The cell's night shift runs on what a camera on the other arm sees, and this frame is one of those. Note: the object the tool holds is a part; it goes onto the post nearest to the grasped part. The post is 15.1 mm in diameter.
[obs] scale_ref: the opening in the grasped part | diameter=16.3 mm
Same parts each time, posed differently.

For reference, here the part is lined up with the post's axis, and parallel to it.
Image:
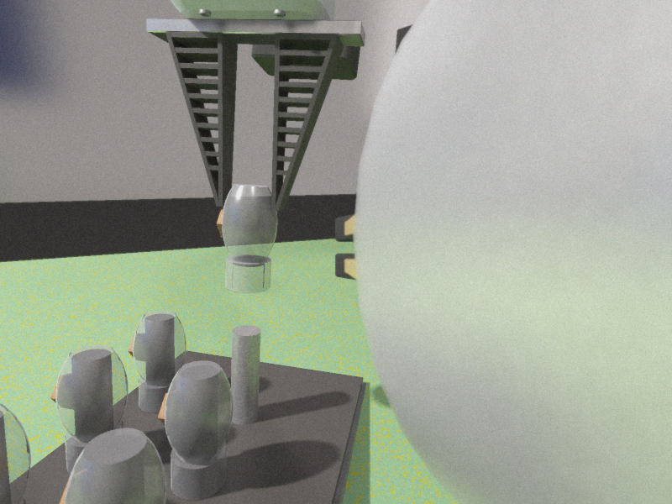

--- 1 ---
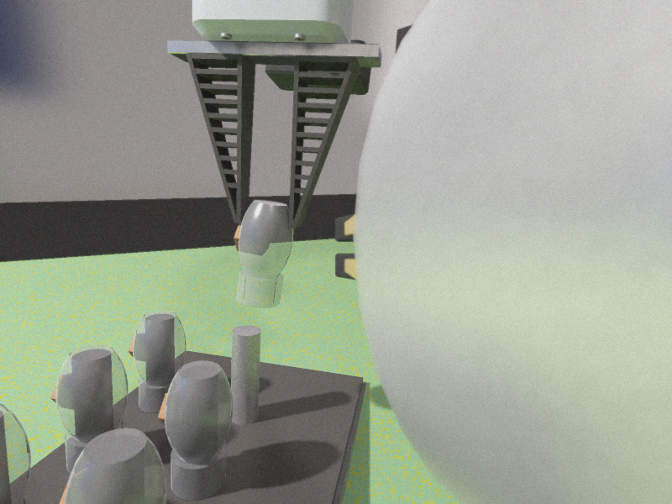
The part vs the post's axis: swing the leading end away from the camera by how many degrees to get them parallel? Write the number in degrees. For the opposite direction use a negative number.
-2.0
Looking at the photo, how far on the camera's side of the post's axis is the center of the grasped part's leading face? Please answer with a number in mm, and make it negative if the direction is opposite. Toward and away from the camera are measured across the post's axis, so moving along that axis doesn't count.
-1.9
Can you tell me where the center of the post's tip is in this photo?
(246, 330)
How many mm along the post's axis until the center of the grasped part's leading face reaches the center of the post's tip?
16.2 mm
